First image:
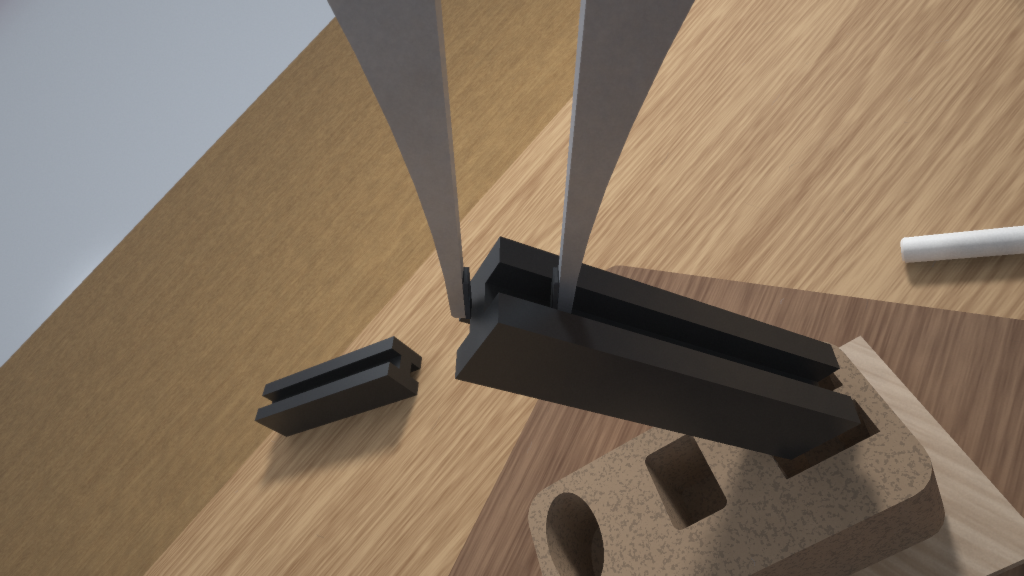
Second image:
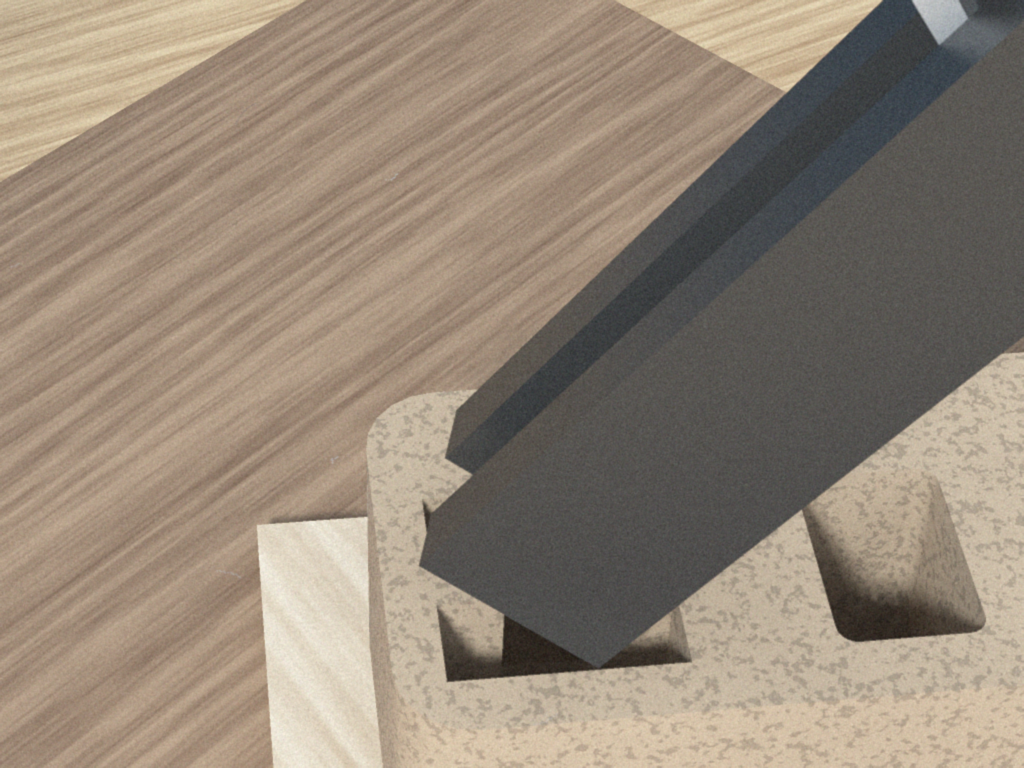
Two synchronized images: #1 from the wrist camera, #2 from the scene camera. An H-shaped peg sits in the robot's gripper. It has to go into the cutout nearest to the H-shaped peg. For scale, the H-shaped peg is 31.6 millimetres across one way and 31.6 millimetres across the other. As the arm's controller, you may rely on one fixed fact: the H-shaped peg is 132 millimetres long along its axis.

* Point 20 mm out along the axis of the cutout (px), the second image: (559, 487)
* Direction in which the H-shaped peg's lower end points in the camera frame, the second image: [-0.56, 0.53, 0.64]
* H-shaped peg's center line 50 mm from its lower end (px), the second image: (735, 354)
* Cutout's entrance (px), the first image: (804, 415)
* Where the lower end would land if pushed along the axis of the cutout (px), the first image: (816, 412)
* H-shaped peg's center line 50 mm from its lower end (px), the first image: (700, 371)
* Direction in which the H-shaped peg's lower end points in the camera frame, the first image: [0.91, 0.27, 0.33]
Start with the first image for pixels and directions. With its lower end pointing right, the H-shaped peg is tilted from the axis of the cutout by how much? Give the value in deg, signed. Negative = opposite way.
32
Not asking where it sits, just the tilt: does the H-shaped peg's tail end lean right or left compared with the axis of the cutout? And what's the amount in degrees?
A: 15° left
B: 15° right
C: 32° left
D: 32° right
C
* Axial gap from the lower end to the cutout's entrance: 8.7 mm
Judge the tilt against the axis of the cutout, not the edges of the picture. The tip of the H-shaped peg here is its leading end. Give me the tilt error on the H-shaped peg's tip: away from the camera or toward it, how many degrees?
Toward the camera, 6°
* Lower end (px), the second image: (526, 536)
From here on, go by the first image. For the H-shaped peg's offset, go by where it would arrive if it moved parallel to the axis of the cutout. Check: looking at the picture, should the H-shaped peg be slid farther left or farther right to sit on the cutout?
Farther left
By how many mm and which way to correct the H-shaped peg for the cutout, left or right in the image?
4.4 mm left
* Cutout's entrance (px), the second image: (553, 578)
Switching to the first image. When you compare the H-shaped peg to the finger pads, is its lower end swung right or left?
Right
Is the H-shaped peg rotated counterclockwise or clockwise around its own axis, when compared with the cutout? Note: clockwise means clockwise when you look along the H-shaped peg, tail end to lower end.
Clockwise
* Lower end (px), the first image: (811, 402)
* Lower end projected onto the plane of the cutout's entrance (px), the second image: (523, 575)
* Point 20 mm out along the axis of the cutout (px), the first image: (791, 392)
